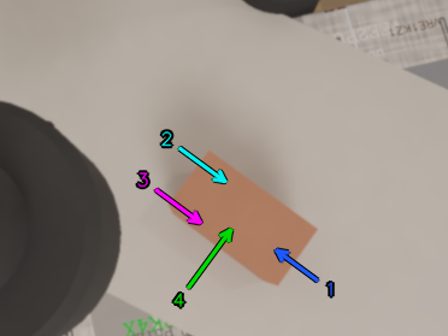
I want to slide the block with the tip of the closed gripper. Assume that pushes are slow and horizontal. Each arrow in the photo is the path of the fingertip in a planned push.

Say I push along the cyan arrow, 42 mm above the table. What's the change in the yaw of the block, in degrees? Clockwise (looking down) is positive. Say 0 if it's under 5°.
6
